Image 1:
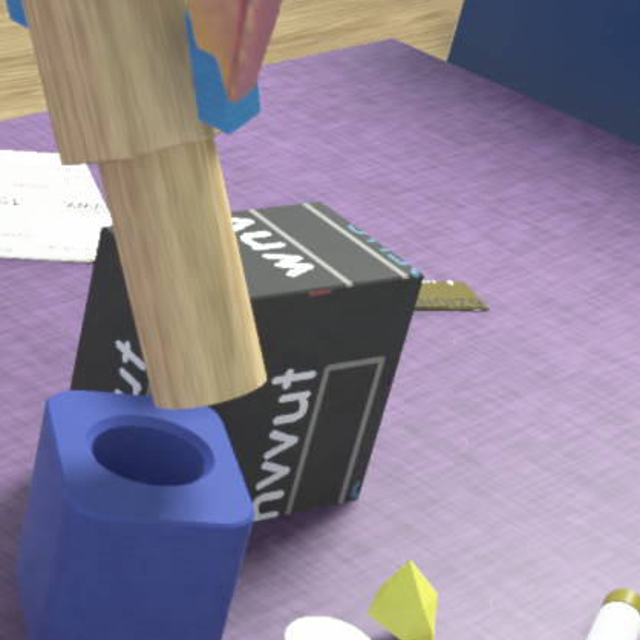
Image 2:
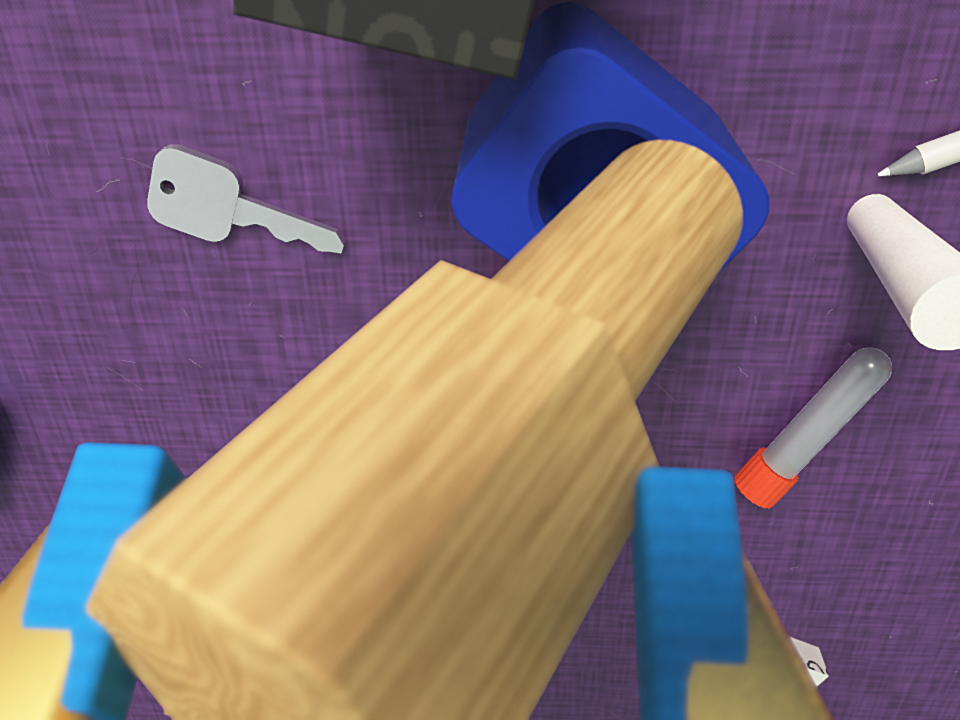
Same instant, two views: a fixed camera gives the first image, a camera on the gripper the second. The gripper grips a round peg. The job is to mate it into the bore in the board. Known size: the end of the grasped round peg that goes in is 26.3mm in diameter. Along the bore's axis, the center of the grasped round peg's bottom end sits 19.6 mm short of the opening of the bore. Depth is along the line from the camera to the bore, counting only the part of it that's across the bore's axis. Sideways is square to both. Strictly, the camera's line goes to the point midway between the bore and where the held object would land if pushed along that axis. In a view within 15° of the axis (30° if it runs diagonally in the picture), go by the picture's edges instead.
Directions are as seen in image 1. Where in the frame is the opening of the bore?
[149, 449]

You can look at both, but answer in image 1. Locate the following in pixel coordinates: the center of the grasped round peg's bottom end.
[209, 390]

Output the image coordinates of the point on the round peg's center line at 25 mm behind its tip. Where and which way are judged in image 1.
[186, 286]

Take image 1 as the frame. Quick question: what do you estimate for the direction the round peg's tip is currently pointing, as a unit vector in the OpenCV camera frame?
[0.25, 0.94, 0.24]

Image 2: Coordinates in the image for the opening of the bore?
[605, 199]

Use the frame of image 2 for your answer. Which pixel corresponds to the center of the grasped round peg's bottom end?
[667, 212]

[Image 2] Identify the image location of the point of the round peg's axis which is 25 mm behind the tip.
[611, 280]

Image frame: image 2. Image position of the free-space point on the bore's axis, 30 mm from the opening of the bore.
[619, 265]

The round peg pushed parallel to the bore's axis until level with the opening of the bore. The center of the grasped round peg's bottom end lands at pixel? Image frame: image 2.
[653, 173]

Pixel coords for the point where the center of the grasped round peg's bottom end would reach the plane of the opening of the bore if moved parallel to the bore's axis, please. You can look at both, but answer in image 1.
[192, 461]

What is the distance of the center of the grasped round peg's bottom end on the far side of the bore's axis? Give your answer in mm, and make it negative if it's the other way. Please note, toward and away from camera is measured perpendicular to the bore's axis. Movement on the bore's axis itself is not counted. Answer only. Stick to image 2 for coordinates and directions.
-2.1

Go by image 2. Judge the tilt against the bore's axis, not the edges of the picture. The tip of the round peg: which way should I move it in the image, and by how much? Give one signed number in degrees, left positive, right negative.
28°

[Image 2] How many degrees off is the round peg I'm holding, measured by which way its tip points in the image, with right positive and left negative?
28°

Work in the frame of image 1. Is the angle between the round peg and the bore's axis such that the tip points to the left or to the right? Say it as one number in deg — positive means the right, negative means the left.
25

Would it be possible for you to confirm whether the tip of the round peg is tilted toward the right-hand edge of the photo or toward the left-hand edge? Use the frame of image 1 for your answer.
It is tilted toward the right-hand edge.
